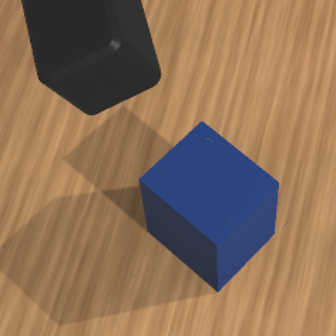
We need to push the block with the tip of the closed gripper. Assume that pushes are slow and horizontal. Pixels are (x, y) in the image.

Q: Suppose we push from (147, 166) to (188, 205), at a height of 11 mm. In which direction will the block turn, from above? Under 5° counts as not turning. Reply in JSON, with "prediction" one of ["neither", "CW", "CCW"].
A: {"prediction": "neither"}
